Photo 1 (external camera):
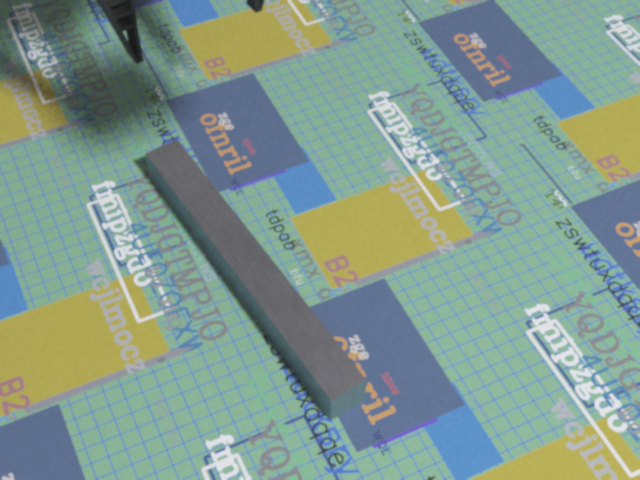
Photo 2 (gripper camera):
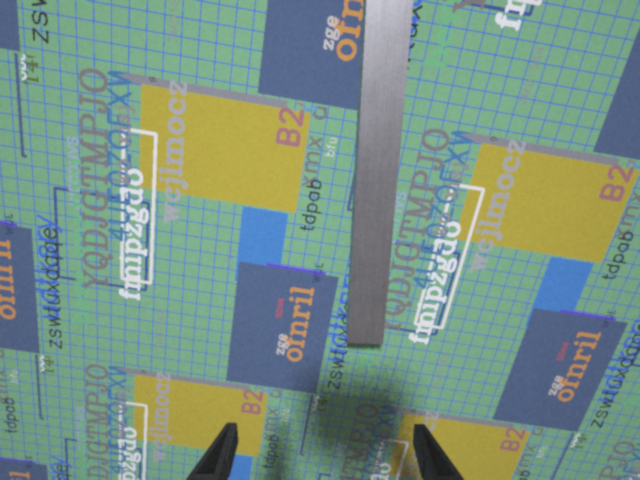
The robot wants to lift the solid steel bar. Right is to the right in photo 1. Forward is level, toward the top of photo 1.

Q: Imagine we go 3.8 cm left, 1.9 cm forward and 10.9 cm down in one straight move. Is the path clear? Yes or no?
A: No
